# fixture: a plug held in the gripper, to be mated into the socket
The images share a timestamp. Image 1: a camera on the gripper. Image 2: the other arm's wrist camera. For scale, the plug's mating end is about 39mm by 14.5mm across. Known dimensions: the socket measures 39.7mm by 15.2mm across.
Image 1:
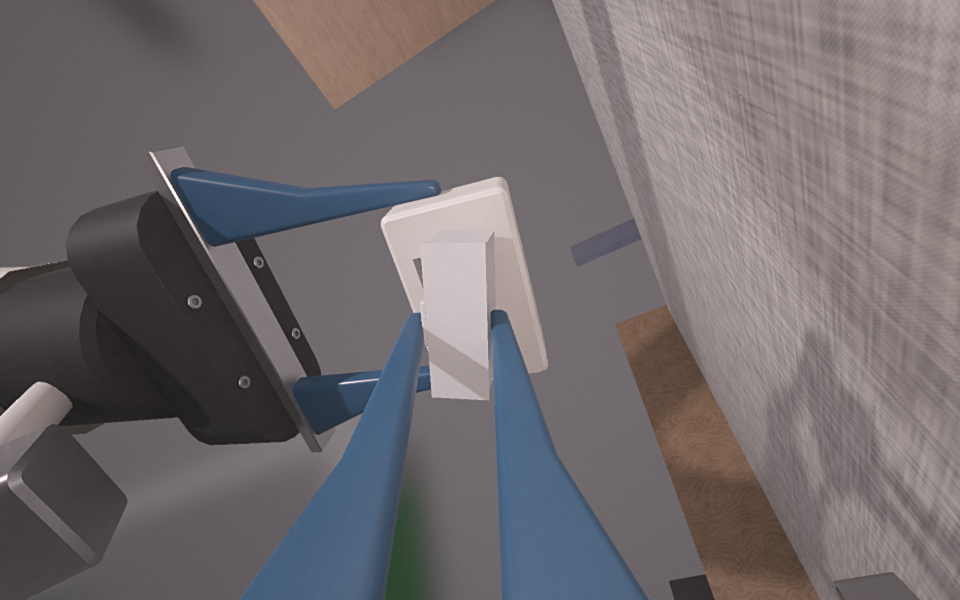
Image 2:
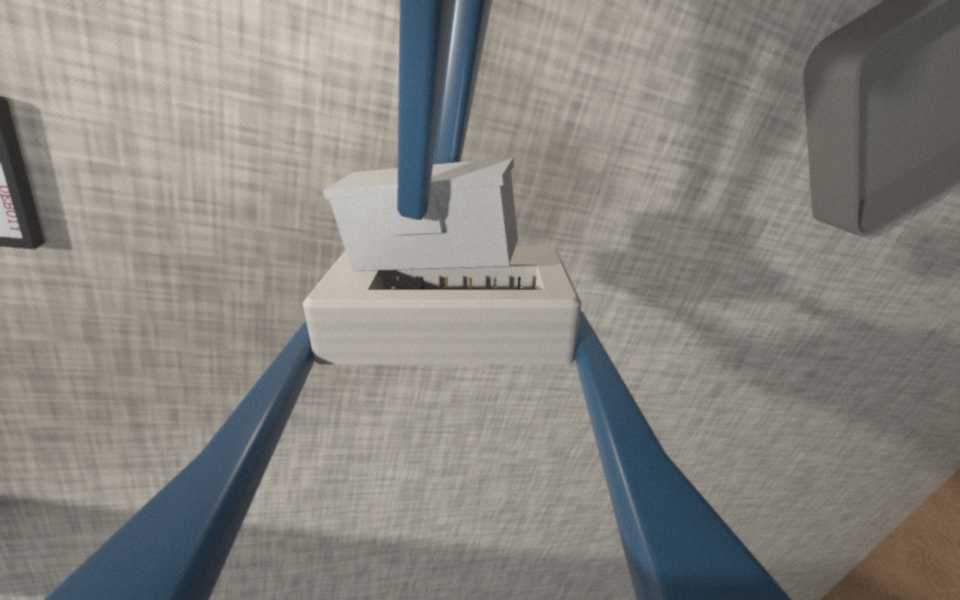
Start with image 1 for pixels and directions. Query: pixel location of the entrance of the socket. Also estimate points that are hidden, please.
(457, 313)

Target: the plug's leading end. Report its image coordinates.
(470, 298)

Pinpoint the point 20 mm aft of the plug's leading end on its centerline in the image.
(456, 325)

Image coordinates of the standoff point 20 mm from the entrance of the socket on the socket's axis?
(450, 350)

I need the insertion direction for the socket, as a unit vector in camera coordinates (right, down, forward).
[0.05, -0.45, 0.89]

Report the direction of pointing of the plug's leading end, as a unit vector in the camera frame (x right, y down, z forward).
[0.14, -0.33, 0.93]

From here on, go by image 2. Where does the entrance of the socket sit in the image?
(457, 276)

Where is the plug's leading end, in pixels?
(436, 256)

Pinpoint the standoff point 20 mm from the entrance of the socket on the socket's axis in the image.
(455, 192)

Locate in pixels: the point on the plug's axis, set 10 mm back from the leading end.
(428, 217)

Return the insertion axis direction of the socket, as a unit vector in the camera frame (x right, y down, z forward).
[0.00, 0.89, 0.45]

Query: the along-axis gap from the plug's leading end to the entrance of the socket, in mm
3.0 mm

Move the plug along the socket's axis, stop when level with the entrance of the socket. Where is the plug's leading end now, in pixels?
(436, 267)

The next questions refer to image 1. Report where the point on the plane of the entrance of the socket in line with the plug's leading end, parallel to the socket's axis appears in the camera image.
(471, 293)

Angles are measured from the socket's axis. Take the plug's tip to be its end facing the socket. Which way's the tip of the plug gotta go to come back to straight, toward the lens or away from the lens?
Toward

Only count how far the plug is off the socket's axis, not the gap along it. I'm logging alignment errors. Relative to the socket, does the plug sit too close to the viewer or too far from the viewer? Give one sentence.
It sits too close to the viewer.

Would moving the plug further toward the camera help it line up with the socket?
No

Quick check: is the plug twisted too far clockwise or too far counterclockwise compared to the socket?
clockwise

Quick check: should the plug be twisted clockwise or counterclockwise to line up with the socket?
counterclockwise

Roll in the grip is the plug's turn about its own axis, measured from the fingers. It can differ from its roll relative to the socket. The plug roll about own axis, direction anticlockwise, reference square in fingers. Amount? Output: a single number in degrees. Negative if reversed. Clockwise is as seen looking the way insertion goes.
-1

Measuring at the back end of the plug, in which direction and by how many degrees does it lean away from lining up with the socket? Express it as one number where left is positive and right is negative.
+6°

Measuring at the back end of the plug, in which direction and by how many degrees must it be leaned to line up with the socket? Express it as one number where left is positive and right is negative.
-6°

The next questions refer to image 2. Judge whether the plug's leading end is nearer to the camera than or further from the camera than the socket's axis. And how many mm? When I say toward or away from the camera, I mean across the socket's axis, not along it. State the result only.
further, 6.1 mm
